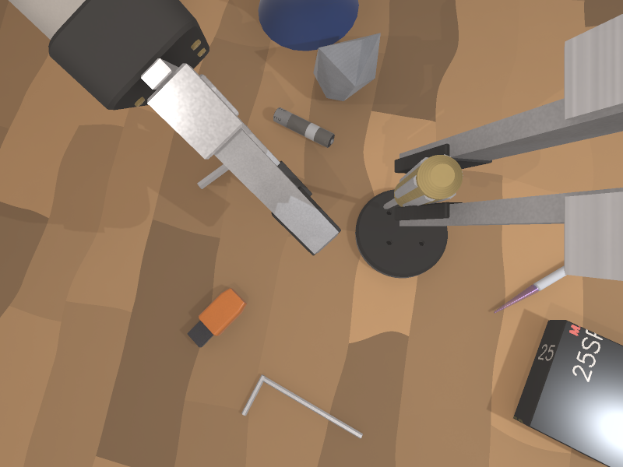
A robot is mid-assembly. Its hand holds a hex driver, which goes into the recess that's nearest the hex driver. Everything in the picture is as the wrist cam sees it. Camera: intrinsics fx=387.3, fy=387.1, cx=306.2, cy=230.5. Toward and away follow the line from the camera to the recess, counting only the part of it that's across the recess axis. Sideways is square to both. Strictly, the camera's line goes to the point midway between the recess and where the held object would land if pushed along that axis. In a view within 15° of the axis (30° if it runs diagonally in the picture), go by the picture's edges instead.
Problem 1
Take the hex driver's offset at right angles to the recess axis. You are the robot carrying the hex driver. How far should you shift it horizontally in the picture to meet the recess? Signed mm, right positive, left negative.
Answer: +3.2 mm

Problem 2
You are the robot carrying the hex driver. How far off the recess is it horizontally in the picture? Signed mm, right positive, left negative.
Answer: -3.2 mm

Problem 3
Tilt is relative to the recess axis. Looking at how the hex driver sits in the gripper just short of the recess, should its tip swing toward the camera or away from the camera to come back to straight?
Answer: Its tip should swing 13° toward the camera.

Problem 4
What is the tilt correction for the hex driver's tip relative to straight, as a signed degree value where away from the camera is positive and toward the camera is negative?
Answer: -13°

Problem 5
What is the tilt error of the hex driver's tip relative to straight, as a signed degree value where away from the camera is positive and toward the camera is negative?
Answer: +13°
